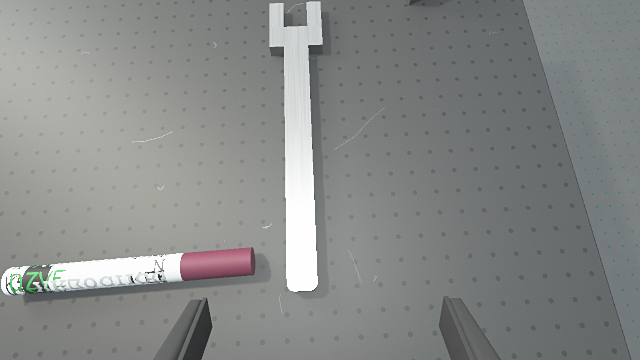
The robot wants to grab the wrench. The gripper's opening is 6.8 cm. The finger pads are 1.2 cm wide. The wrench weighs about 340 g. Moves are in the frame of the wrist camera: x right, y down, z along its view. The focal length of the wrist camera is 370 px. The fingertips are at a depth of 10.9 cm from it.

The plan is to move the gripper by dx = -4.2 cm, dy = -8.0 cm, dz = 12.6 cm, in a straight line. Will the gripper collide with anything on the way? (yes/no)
no
